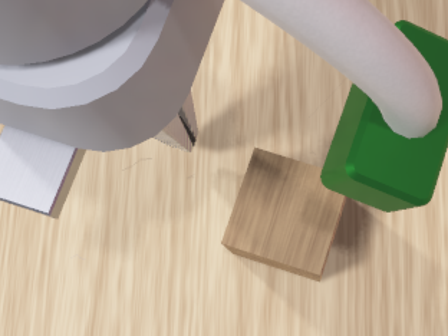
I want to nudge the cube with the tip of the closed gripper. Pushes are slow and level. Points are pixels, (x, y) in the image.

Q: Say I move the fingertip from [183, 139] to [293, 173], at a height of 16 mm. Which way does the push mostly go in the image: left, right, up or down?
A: right

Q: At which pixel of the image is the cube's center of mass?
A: [288, 217]

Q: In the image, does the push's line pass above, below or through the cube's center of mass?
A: Above it

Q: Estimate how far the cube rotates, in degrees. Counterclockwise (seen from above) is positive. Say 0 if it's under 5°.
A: -31
